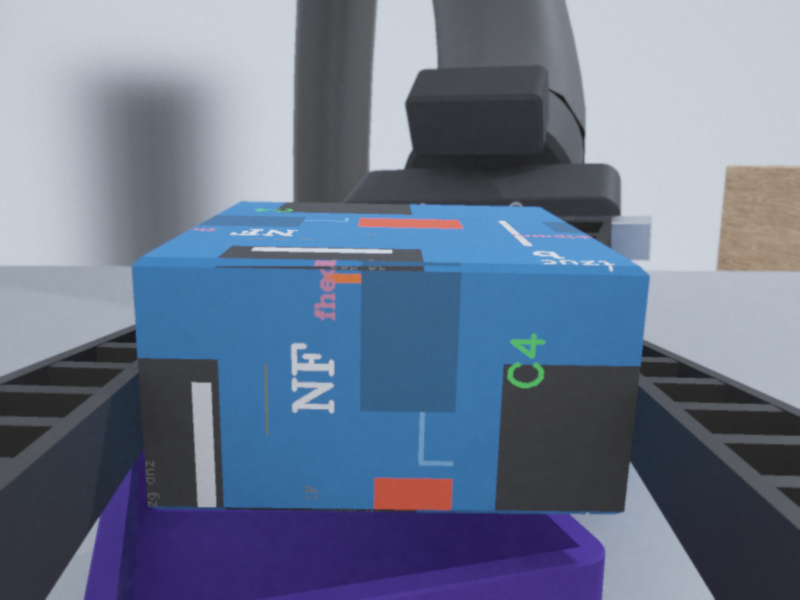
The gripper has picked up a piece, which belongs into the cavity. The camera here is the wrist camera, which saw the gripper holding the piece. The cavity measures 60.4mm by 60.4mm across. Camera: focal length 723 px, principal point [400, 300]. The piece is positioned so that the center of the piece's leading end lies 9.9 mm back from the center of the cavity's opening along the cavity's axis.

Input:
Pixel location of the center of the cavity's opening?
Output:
[322, 480]
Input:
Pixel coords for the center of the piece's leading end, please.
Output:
[387, 419]
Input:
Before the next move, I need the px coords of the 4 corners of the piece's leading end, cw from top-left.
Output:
[245, 360], [528, 364], [614, 514], [158, 509]
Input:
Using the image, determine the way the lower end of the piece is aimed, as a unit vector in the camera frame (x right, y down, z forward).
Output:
[-0.02, 0.97, 0.24]
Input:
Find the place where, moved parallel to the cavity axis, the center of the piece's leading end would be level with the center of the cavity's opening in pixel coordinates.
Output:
[387, 475]
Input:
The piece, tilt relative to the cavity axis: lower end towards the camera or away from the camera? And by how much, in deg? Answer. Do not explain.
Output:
3.2 deg away
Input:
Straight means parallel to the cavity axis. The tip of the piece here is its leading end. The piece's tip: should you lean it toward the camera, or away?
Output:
toward
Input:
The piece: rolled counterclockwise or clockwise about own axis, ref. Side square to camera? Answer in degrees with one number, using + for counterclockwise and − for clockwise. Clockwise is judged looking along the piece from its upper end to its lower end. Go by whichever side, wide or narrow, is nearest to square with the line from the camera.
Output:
0.4
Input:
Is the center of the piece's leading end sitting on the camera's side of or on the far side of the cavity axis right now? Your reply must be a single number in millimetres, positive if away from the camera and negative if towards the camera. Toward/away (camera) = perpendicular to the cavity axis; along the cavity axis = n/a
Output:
1.7
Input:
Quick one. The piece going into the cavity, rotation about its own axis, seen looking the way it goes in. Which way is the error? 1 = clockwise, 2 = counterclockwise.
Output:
1
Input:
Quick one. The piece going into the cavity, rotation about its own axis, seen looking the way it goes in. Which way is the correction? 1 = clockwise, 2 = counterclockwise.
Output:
2
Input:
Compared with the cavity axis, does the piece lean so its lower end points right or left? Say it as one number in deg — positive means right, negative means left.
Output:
-0.3
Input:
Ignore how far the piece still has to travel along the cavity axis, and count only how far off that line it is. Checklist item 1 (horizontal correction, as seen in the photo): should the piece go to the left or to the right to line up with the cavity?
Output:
Left
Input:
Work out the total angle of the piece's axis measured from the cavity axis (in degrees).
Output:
3.2
